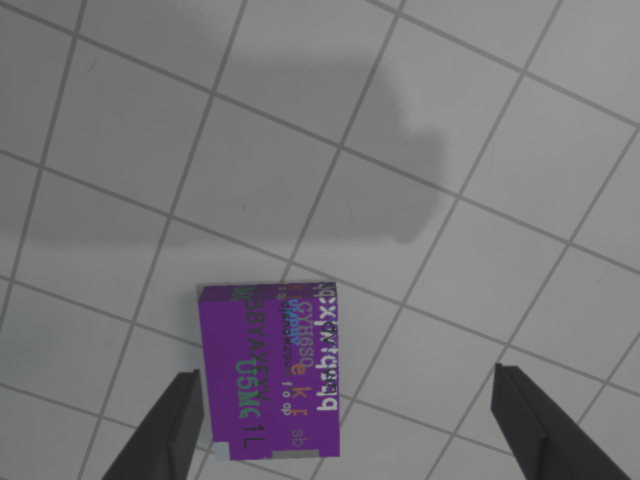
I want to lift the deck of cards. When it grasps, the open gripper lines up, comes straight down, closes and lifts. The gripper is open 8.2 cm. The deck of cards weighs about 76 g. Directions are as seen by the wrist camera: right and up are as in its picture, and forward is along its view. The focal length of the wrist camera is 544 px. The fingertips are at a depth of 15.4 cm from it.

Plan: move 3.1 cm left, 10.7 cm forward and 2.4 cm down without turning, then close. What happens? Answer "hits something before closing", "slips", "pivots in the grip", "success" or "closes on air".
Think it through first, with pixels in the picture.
Open fingertips: (186, 378) and (357, 375)
Their height above the table: 1.2 cm
Way in: clear.
The fingers overlap it by 0.5 cm from their tips.
Width at the pads: 6.1 cm
Once gripped, the pads press on it head-on.
Weight: about 76 g
Center of mass: (274, 373), 0.1 cm horizontally from the middle of where it's gripped
The pads can hold that.
Answer: success

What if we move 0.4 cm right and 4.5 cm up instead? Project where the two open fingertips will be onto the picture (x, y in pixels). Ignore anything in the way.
(217, 231) and (506, 226)

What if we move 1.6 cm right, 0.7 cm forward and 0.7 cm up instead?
(262, 362) and (540, 356)

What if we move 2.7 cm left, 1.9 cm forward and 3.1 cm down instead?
(131, 472) and (389, 465)

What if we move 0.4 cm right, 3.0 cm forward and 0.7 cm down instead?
(233, 388) and (476, 383)
